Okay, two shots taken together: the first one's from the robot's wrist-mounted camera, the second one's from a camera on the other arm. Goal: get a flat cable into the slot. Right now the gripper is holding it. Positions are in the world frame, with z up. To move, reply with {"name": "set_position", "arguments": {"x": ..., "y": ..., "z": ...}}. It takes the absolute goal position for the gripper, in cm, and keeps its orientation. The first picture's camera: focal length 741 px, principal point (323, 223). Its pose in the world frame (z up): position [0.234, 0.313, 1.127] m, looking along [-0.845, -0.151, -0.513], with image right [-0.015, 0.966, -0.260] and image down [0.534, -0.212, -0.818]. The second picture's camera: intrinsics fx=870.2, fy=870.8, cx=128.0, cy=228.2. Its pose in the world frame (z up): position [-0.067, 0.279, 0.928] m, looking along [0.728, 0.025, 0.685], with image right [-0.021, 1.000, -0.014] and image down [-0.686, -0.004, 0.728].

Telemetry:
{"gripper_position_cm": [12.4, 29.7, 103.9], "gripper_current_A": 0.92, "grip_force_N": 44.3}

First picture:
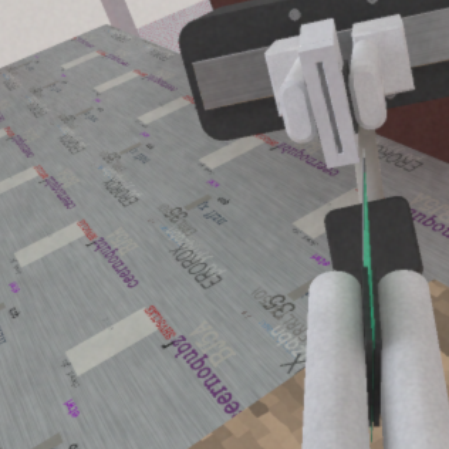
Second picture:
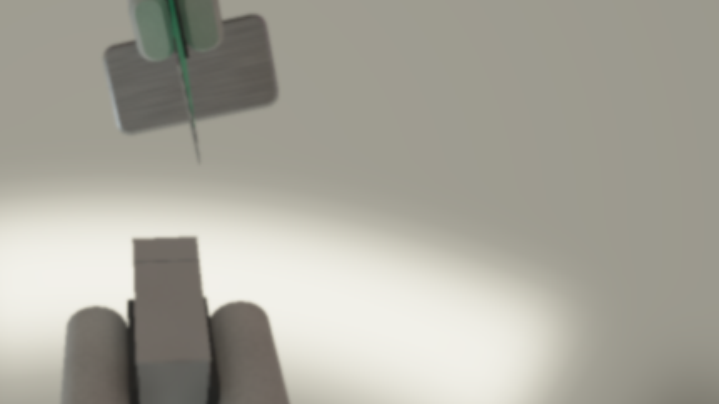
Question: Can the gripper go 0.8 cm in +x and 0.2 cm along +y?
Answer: {"name": "set_position", "arguments": {"x": 13.2, "y": 29.9, "z": 103.9}}
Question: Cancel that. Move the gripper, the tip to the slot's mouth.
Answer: {"name": "set_position", "arguments": {"x": 6.7, "y": 28.9, "z": 103.9}}
